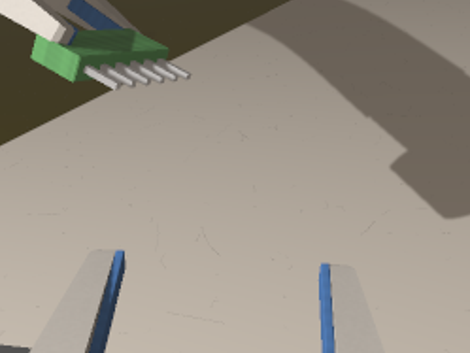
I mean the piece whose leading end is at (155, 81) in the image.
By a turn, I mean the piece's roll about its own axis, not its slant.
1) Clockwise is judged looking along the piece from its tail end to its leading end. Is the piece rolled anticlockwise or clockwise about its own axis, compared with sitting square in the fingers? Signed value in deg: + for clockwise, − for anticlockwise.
12

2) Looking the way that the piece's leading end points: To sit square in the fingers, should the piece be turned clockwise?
no

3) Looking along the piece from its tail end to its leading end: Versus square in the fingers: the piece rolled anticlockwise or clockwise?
clockwise
